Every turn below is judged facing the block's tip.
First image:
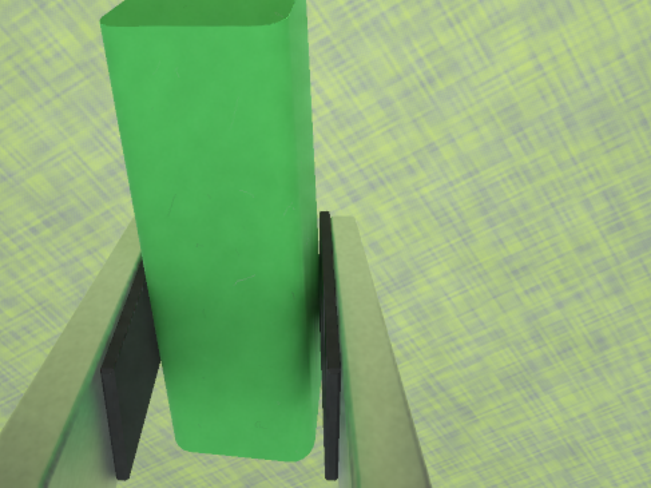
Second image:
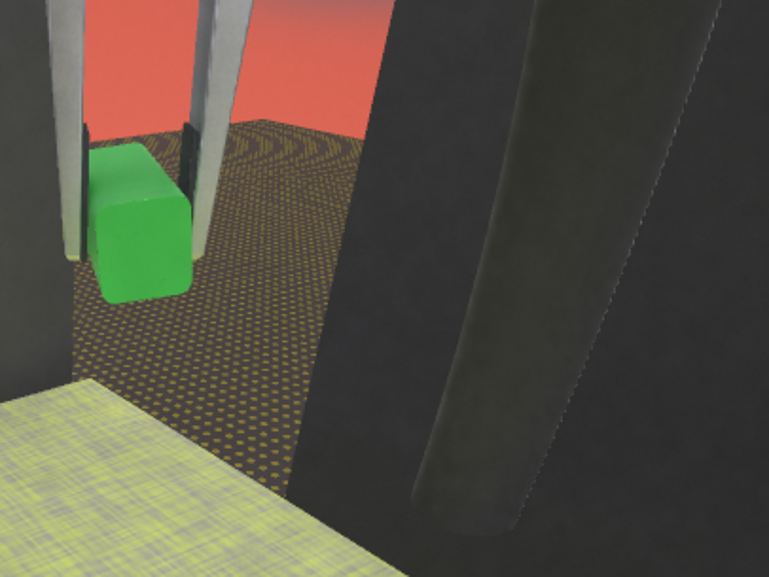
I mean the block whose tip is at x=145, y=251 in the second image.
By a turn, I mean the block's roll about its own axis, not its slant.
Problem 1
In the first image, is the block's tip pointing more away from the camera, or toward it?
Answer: Away

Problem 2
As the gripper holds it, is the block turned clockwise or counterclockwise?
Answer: Counterclockwise
